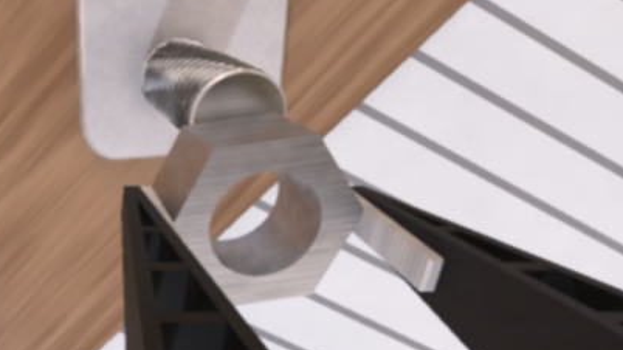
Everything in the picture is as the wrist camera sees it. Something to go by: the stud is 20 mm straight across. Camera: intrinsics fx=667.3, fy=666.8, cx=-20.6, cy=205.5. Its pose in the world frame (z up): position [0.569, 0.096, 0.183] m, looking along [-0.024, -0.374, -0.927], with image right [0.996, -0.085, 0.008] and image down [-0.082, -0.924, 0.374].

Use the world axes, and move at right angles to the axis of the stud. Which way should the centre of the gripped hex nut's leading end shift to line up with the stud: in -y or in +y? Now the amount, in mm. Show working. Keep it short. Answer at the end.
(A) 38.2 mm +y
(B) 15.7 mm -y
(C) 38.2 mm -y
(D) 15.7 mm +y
Move right ≈ 0.5 mm, along [1.00, -0.09, 0.00]
Move down in the image ≈ -15.7 mm, along [-0.09, -1.00, 0.00]
y: 0.5 × -0.09 + -15.7 × -1.0 = 15.7 mm
=> D

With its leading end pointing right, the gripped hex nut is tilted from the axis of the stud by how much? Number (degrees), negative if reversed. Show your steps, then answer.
Leading end at (228, 193)
10 mm back along its center line: (248, 211)
If it were straight, that would be at (246, 212)
The difference has a component of 2.0 px right
At about 5.17 px/mm, that's 2.0 / 5.17 = 0.4 mm
Its back end leans asin(0.4 / 10) = 2° that way, so its leading end points left
=> -2

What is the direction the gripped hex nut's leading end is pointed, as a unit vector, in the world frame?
[-0.04, -0.02, -1.00]

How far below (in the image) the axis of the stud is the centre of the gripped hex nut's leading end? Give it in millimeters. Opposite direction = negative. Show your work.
Leading end at (228, 193), stud at (239, 117)
Gap along the axis ≈ 1.7 mm
Pushed straight on, it lands at (225, 190)
Its miss has a component of 74.2 px down in the image
Scale that way ≈ 4.72 px/mm
Offset = 74.2 / 4.72 = 15.7 mm
=> 15.7

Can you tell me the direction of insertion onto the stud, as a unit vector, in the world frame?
[0.00, 0.00, -1.00]

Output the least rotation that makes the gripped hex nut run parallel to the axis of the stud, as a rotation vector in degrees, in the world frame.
[1, -2, 0]

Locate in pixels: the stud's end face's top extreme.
(245, 72)

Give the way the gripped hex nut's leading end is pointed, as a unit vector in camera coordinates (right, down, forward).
[-0.05, -0.36, 0.93]

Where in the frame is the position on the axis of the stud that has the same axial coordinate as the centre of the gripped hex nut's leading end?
(242, 119)

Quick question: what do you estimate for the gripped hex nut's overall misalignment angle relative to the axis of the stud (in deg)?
2 degrees
